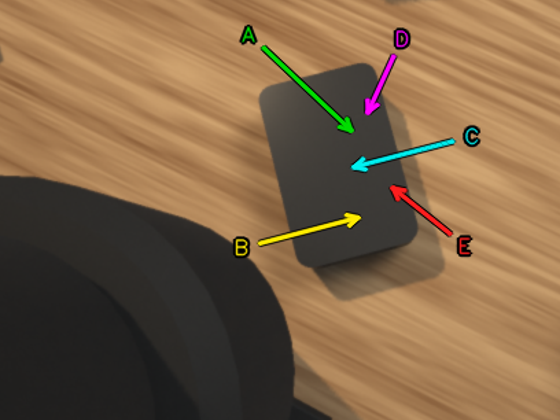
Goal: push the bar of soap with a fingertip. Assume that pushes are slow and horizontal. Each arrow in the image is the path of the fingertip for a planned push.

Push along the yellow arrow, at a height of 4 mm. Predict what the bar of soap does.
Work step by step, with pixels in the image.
The push goes from (259, 243) to (358, 217).
In the image, it goes mostly right.
The center of mass is at (339, 168).
The push's line passes below the center of mass.
Pushing right, below the center of mass, turns it counterclockwise.
Answer: It slides, and turns counterclockwise by about 35° (seen from above).
